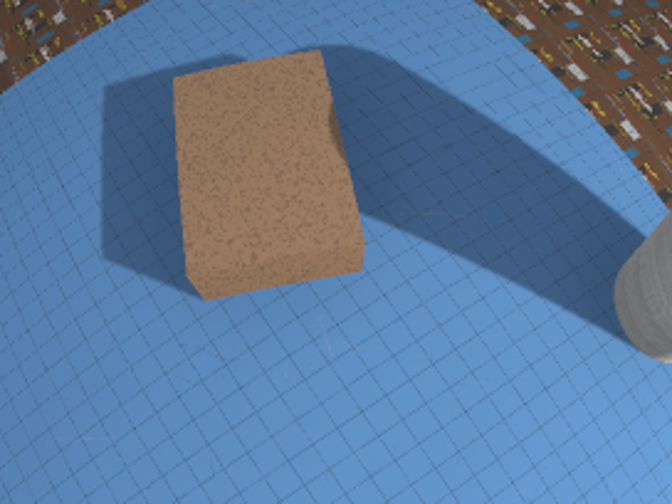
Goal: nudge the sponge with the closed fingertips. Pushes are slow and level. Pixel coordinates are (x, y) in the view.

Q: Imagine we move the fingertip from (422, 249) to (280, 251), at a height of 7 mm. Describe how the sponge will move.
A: It slides, and turns clockwise by about 25° (seen from above).
